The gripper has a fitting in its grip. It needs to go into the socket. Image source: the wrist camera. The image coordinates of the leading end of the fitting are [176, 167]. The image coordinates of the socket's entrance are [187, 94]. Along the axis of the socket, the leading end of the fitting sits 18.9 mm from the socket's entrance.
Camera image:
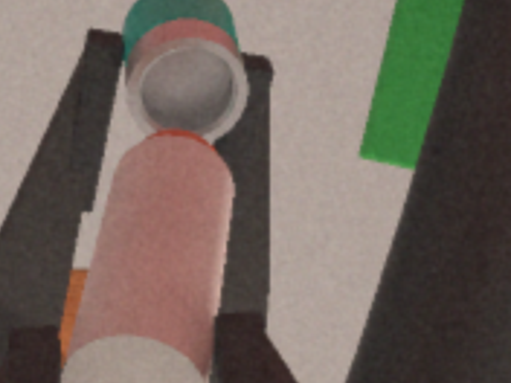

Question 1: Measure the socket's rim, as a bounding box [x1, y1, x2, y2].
[141, 51, 232, 134]
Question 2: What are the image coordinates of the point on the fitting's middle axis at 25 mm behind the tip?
[159, 256]
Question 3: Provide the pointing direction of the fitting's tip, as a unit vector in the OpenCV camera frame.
[0.15, -0.66, 0.74]
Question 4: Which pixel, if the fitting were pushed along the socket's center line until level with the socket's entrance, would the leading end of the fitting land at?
[169, 110]
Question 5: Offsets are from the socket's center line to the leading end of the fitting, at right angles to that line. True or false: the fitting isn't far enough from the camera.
False
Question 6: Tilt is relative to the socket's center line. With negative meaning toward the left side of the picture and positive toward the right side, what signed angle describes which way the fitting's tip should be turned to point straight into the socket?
-9.9°
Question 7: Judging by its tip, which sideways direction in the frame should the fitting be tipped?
Left
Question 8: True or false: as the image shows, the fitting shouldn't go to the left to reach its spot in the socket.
True
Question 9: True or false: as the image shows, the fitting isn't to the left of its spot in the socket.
False
